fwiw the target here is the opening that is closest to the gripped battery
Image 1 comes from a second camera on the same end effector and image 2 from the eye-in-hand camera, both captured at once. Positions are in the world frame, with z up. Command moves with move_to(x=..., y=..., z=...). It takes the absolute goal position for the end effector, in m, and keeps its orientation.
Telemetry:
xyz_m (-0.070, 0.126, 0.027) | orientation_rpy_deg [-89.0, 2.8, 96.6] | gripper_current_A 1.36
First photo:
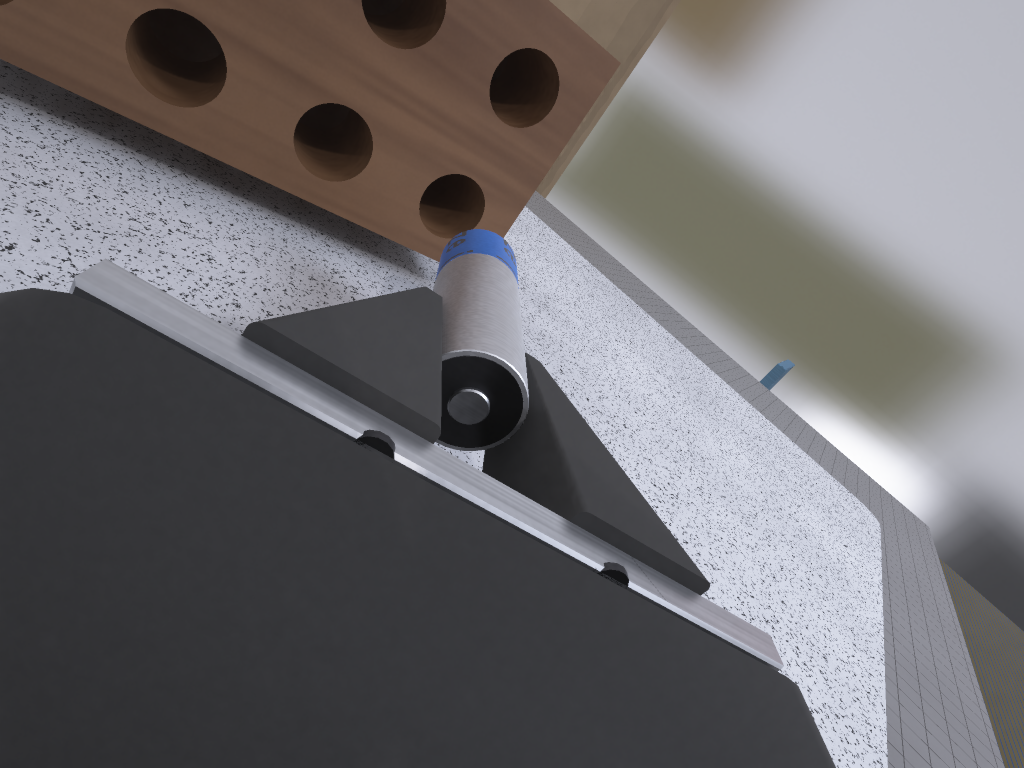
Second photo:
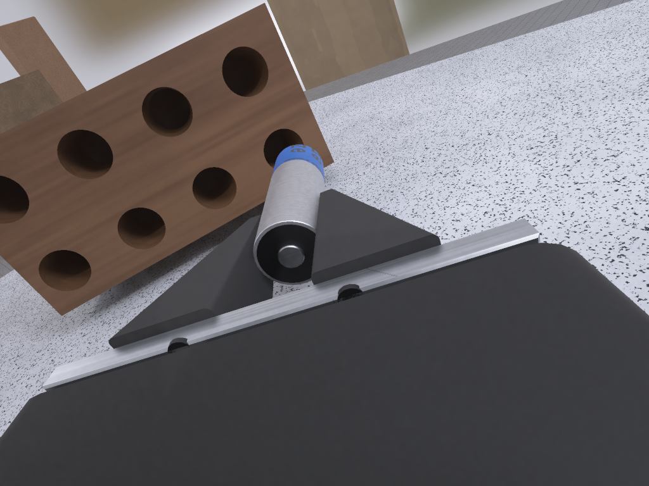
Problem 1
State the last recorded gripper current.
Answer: 1.36 A

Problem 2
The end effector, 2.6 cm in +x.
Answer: move_to(x=-0.044, y=0.126, z=0.027)
